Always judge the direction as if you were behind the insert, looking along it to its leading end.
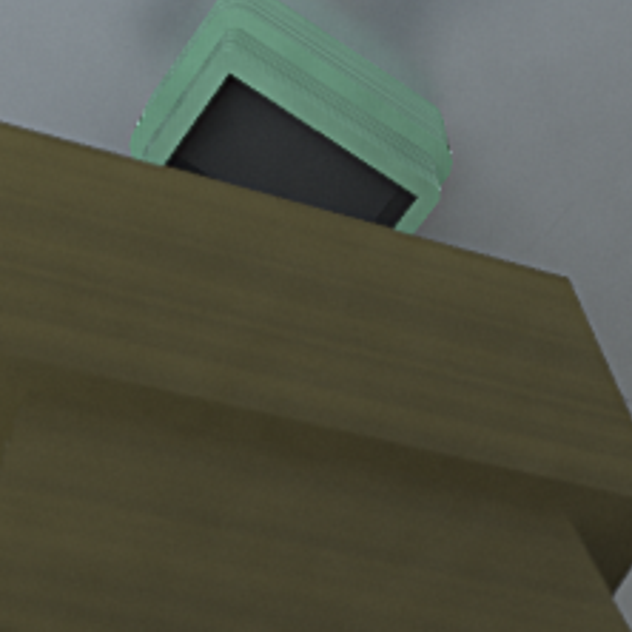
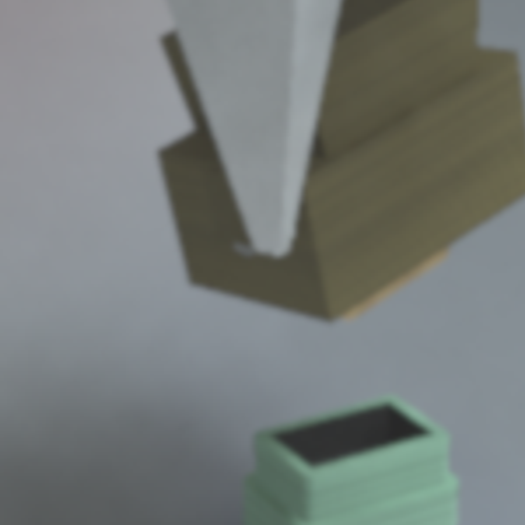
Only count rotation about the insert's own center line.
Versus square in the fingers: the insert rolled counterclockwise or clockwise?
Clockwise
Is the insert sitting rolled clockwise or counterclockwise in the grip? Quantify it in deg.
Clockwise, 22°
